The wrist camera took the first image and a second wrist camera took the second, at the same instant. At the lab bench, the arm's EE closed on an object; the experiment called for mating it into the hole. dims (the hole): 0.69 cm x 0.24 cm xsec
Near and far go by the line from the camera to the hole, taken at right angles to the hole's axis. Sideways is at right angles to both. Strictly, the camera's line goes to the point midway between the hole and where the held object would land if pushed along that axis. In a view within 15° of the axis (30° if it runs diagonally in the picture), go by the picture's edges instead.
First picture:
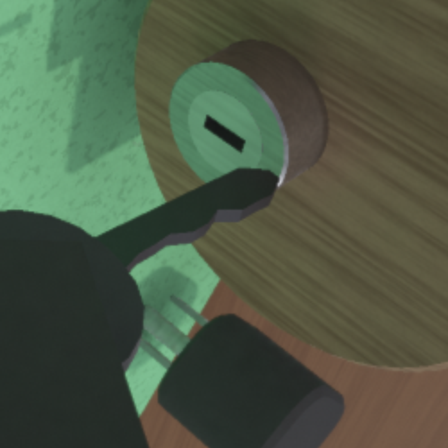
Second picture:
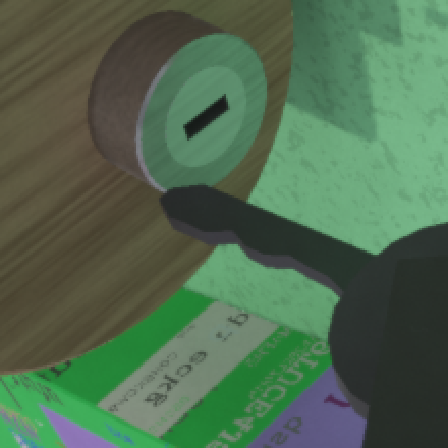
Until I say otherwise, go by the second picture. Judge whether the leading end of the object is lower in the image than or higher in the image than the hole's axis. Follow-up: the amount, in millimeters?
Lower, 10.6 mm
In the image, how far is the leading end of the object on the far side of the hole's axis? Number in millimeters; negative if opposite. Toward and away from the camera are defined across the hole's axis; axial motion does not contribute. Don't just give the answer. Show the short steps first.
The second picture: tip at x=166, y=200, hole at x=206, y=117
The first picture: tip at x=272, y=179, hole at x=224, y=133
Let g be the gap along the axis, d the offset away from the second picture's camera, and s the offset downward in the second picture
s ≈ 10.6 mm
In the second picture it looks 0.3 mm out along the axis: 0.75 g + 0.66 d - 0.03 s = 0.3
In the first picture it looks -2.0 mm out along the axis: 0.74 g - 0.29 d - 0.61 s = -2.0
Solving: g = 4.4 mm, d = -4.1 mm
Final answer: -4.1
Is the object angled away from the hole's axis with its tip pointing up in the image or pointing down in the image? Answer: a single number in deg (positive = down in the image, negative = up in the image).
+5
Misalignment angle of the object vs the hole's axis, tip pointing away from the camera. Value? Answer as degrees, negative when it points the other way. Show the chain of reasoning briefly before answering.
Tip at x=166, y=200
20 mm back along its center line: x=306, y=259
If it were straight, that would be at x=294, y=271
The difference has a component of 6.1 px away from the camera
At about 5.48 px/mm, that's 6.1 / 5.48 = 1.1 mm
Its rear end leans asin(1.1 / 20) = 3° that way, so its tip points toward the camera
Final answer: -3
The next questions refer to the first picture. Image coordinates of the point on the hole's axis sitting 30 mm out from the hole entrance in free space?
x=66, y=228
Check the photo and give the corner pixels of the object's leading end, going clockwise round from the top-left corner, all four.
x=269, y=169, x=280, y=178, x=276, y=190, x=265, y=181
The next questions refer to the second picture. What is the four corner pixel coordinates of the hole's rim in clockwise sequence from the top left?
x=182, y=125, x=225, y=93, x=229, y=108, x=187, y=141
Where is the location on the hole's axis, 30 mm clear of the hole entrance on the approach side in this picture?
x=399, y=214
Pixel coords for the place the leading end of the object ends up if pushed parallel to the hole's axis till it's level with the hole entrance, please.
x=141, y=185
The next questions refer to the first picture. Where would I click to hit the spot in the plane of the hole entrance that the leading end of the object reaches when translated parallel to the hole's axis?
x=294, y=165
